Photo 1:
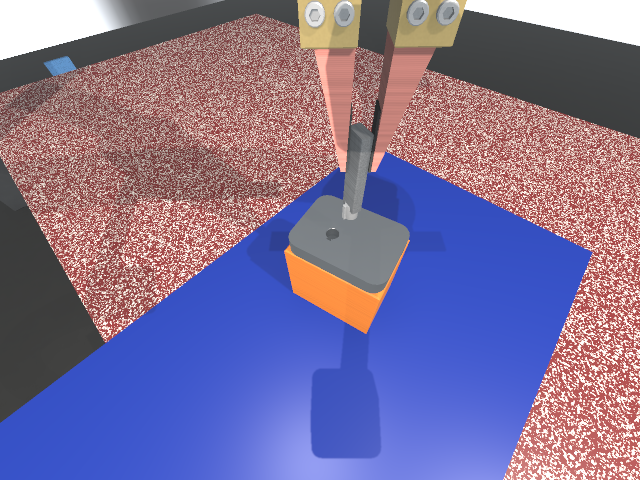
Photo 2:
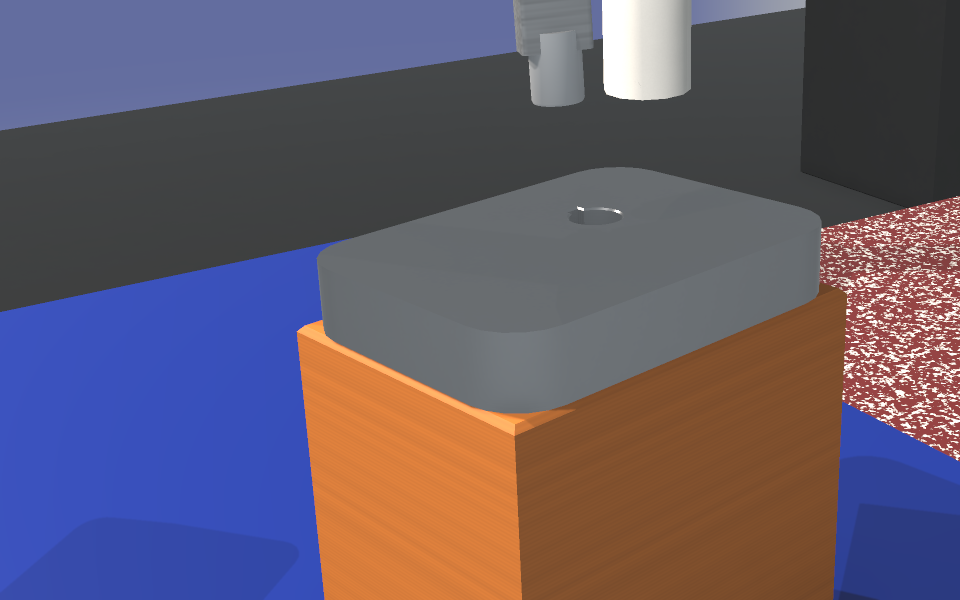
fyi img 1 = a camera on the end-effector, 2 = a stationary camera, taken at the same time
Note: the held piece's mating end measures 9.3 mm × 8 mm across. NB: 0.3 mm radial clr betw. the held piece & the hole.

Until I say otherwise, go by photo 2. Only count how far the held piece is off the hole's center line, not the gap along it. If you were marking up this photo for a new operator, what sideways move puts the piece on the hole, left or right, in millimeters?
Right, 5.3 mm

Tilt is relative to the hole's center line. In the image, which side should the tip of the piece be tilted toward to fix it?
Left

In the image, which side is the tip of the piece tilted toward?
Right

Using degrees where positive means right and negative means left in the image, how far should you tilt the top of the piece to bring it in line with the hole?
2°

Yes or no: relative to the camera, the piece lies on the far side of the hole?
No
